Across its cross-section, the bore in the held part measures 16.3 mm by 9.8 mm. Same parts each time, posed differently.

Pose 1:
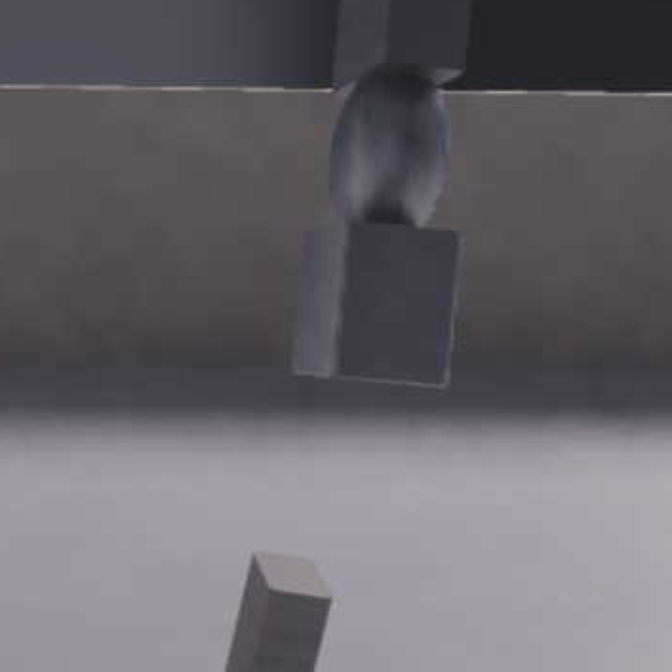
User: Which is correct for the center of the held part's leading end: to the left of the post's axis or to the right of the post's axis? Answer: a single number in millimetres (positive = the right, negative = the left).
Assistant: 3.4
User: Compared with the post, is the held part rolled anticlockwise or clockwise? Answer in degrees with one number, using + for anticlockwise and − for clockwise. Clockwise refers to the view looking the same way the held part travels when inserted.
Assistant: 0.0
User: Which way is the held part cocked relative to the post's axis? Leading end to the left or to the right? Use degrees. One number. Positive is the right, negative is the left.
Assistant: 8.6
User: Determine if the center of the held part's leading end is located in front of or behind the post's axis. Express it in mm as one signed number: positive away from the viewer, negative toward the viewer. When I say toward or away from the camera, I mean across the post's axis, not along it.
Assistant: -4.8
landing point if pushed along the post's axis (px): [313, 590]
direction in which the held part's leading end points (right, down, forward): [-0.09, 0.99, 0.08]

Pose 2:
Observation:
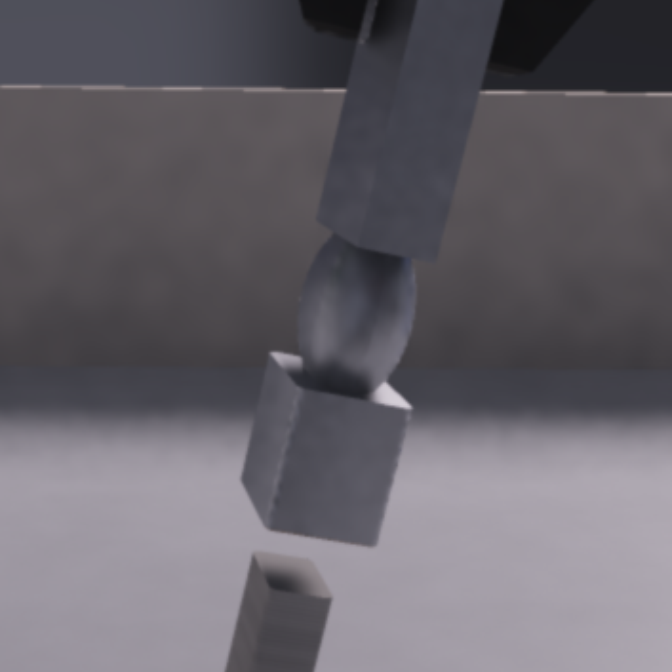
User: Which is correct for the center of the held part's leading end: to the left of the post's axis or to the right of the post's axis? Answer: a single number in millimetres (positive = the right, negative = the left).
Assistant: -0.2
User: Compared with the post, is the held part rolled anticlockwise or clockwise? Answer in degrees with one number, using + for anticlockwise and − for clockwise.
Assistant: 0.0
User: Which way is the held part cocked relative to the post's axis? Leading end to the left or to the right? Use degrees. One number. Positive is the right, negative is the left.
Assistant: 0.0
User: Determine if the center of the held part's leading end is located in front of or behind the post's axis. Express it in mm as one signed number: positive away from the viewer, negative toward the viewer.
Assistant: -0.3
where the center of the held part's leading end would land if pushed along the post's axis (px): [290, 574]
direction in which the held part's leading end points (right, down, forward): [-0.22, 0.94, 0.25]

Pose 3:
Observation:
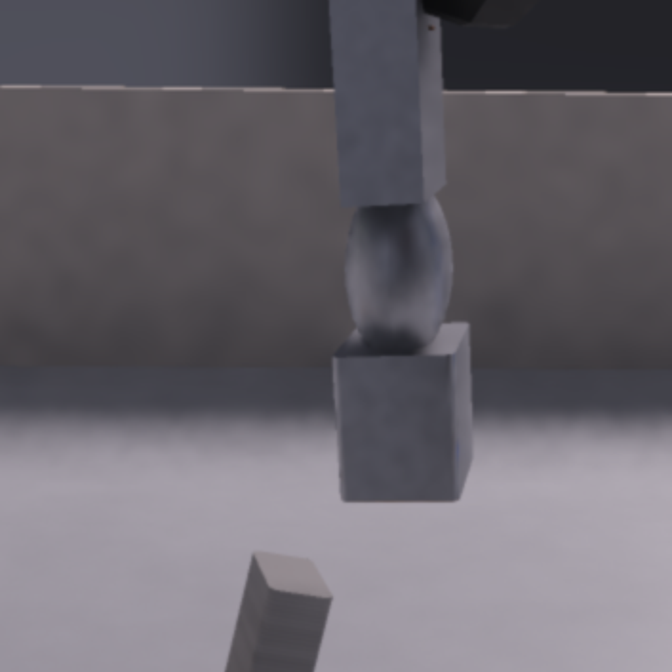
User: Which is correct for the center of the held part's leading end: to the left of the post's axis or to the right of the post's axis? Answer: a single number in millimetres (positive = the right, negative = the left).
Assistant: 12.2
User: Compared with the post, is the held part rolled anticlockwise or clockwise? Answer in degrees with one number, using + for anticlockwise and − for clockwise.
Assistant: -22.4
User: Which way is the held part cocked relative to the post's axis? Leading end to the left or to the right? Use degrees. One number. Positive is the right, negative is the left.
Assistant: 16.7
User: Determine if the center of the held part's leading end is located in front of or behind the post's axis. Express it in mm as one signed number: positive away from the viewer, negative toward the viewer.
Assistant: 0.0
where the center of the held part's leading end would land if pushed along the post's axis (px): [379, 596]
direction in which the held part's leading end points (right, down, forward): [0.07, 0.96, 0.27]

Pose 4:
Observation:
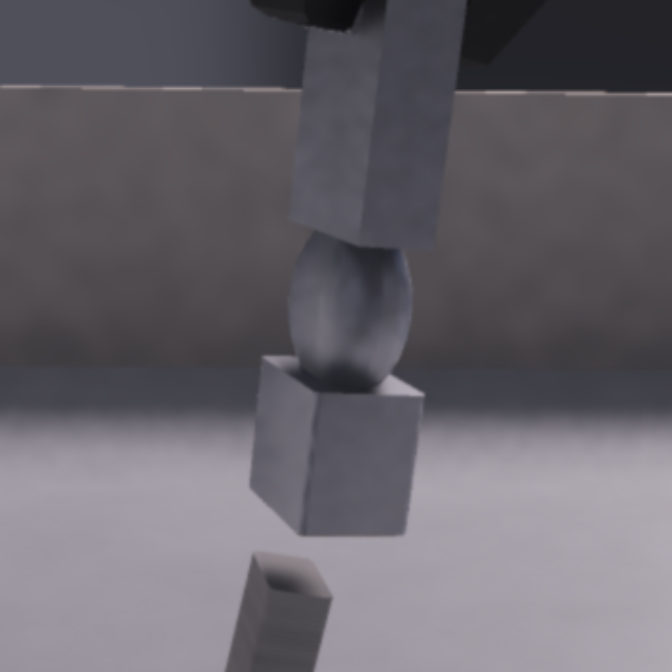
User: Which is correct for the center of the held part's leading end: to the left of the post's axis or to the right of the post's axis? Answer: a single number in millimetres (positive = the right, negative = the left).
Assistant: 2.3
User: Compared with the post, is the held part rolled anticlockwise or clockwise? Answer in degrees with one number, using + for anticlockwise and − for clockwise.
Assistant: 8.6
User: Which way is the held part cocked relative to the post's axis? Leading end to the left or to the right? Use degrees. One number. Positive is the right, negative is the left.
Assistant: 6.8
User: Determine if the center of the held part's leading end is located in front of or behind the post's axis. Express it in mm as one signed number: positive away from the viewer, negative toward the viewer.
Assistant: 0.5
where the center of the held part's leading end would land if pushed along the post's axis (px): [308, 576]
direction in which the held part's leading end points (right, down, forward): [-0.10, 0.96, 0.27]

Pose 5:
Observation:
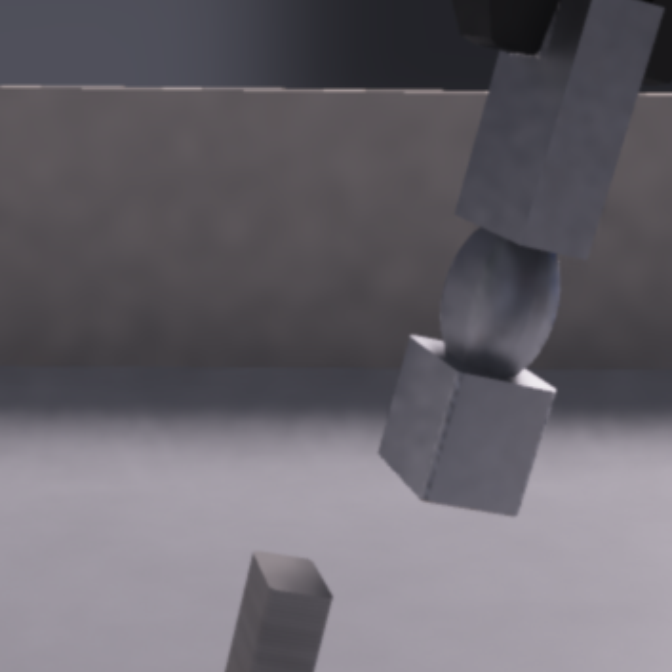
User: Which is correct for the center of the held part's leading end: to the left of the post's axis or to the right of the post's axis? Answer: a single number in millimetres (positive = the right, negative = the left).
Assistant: 17.8
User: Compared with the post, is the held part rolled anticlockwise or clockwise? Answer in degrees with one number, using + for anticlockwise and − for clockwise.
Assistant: 3.6
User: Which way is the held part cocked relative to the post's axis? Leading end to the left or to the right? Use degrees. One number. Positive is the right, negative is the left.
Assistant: -1.1
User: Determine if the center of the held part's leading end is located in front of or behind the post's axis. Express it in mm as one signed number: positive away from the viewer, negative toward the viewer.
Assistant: 20.1
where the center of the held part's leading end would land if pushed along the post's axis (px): [423, 565]
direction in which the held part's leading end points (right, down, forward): [-0.24, 0.93, 0.27]

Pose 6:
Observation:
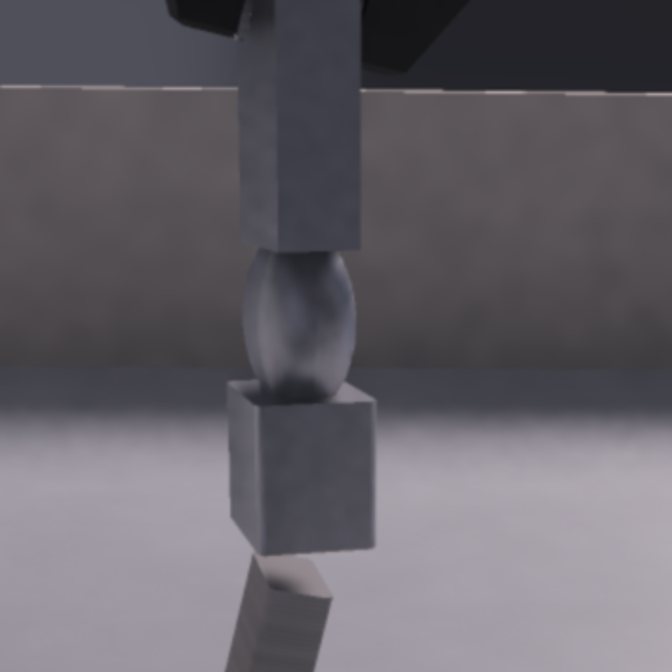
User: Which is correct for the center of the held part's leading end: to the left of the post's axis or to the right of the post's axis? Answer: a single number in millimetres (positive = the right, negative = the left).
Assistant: -0.3
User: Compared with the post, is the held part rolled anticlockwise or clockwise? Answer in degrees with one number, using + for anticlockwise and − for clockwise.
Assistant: 0.8
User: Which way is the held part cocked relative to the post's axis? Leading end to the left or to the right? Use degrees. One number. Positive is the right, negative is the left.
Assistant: 13.8
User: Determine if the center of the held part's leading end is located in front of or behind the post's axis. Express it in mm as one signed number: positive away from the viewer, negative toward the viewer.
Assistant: -5.4
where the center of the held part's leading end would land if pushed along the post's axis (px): [287, 585]
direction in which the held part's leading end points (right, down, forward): [0.01, 0.98, 0.21]

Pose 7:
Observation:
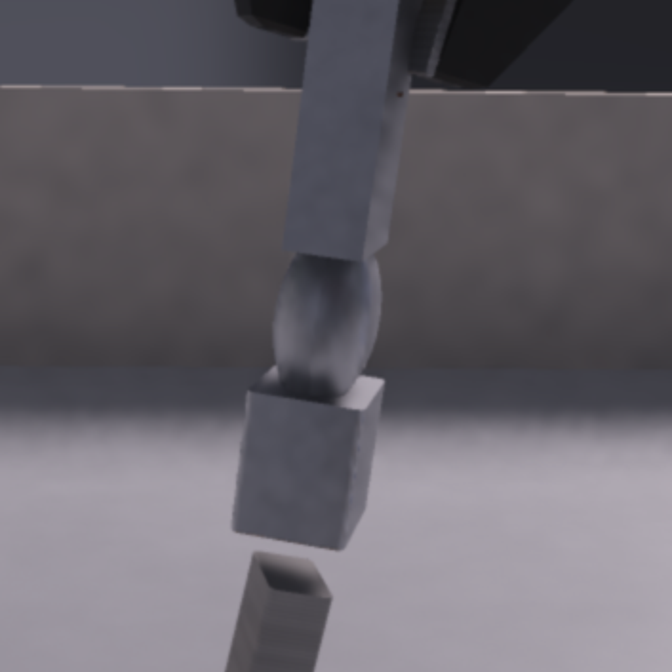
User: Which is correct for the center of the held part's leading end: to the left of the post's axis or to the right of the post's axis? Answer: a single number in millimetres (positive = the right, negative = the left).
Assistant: -0.6
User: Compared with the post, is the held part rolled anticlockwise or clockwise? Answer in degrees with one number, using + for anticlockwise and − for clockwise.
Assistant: -21.3
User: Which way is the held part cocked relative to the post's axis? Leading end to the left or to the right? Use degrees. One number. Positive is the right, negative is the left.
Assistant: 5.7
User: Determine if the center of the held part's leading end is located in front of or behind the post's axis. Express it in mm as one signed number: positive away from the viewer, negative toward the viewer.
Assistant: 1.6
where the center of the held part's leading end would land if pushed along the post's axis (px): [288, 569]
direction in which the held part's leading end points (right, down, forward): [-0.12, 0.96, 0.27]

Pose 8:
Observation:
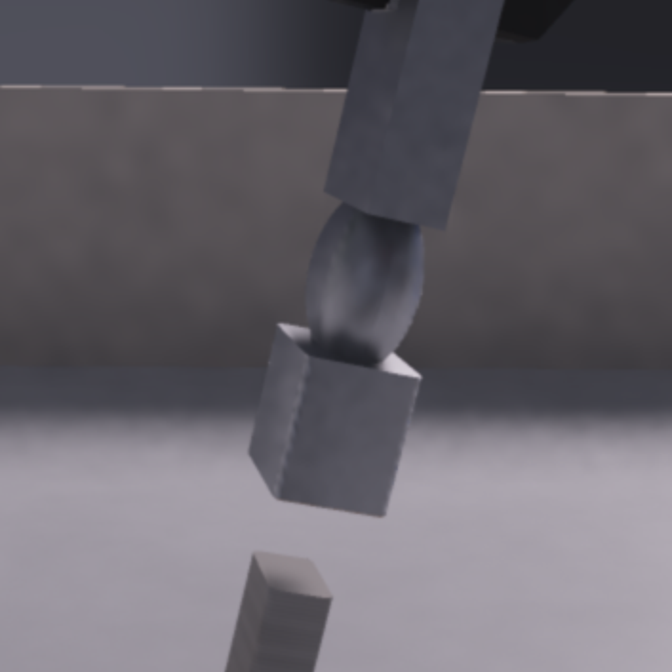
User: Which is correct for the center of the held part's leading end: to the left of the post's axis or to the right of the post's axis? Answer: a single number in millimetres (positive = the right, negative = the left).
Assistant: 0.0
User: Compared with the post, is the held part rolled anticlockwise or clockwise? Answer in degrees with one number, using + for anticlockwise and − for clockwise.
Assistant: 0.0
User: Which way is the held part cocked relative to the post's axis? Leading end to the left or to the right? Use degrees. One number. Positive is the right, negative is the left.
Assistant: 0.0
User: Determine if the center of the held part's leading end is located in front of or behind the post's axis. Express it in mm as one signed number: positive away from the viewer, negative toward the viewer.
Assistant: 0.0
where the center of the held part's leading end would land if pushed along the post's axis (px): [291, 573]
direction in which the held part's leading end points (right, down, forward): [-0.22, 0.94, 0.25]
